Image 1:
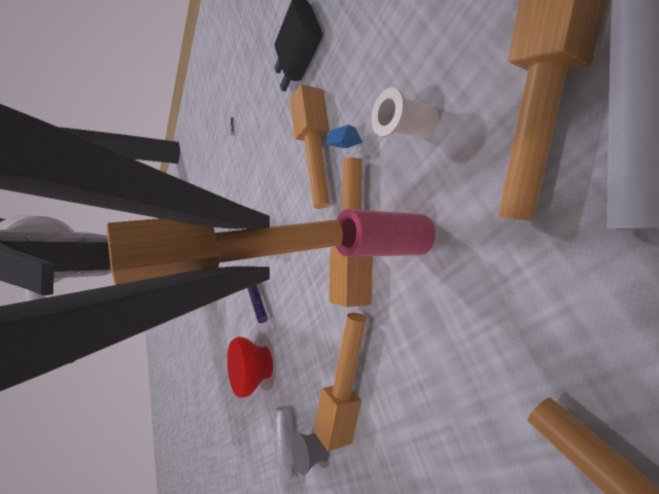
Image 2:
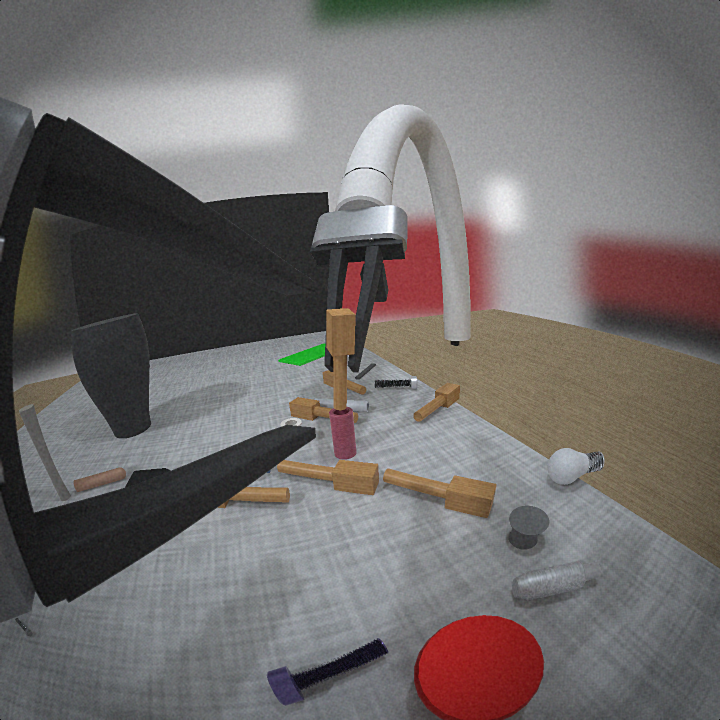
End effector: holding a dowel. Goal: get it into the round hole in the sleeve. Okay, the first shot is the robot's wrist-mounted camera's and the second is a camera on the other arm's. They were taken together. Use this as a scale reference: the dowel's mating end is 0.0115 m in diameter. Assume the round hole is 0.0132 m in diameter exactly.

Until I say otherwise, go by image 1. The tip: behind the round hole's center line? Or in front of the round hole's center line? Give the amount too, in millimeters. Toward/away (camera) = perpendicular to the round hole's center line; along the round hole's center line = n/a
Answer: 1 mm behind

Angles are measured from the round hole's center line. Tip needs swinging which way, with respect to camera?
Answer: Away from the camera.

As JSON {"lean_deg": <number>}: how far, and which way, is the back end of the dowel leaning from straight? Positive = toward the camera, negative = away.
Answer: {"lean_deg": -5}

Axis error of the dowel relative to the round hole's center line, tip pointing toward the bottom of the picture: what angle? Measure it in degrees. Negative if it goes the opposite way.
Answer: -8

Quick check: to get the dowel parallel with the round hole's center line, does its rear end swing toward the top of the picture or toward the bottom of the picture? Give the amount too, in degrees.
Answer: 8° up

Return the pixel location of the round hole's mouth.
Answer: x=346, y=232

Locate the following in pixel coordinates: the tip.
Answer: x=336, y=232

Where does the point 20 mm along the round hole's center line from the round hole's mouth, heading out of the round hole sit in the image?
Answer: x=306, y=231

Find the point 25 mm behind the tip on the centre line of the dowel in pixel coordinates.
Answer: x=282, y=239

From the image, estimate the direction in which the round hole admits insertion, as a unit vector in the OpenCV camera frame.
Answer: [0.85, 0.00, 0.53]

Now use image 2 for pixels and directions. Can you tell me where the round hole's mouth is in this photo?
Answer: x=340, y=411

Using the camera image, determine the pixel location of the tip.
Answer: x=340, y=406

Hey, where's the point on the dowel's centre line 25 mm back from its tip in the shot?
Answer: x=340, y=381

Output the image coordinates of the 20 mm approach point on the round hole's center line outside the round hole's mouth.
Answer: x=338, y=390

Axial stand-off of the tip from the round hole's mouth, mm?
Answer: 5 mm

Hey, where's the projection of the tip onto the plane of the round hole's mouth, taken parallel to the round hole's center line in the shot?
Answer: x=340, y=411

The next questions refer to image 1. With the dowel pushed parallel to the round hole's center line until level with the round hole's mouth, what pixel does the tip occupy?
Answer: x=344, y=233
